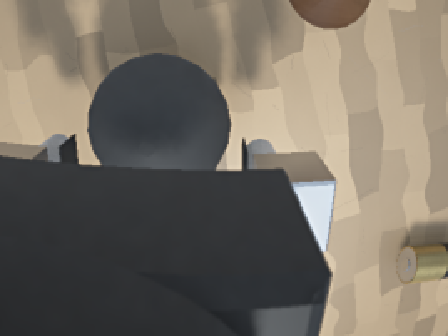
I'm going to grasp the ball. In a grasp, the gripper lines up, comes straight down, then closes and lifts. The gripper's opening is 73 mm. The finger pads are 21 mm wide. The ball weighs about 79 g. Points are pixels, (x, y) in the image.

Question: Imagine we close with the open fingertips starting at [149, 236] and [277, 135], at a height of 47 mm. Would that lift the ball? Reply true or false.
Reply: false
